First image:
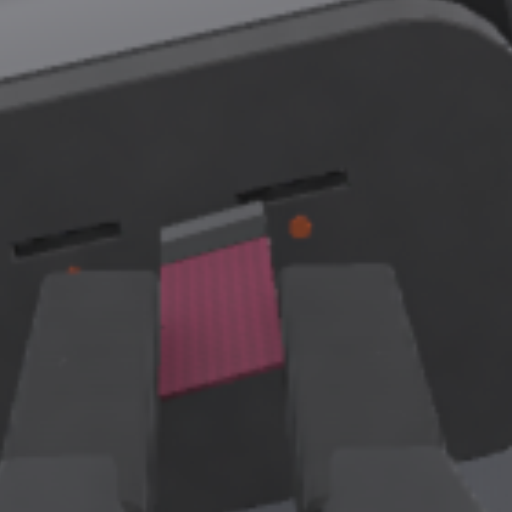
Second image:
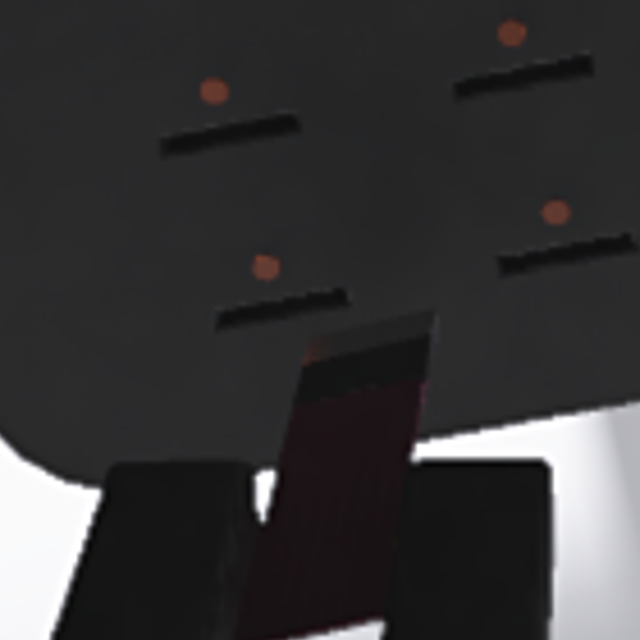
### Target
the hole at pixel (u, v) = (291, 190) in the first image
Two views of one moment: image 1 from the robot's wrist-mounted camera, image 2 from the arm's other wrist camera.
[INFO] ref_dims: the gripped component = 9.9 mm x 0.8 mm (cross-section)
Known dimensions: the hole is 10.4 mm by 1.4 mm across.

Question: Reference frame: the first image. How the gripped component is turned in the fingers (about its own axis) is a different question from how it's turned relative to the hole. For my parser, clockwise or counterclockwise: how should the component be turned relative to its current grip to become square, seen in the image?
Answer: clockwise
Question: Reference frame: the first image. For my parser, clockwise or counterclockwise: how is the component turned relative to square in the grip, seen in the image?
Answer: counterclockwise
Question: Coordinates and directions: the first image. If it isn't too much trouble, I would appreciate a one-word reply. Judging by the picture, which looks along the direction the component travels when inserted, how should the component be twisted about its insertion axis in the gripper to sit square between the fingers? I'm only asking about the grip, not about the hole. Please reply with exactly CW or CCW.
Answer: CW
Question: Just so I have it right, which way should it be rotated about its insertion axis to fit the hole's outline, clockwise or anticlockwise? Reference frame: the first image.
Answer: Clockwise
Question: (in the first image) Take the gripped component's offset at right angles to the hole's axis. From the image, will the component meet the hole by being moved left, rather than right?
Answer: No
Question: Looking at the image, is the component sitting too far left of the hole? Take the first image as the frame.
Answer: Yes
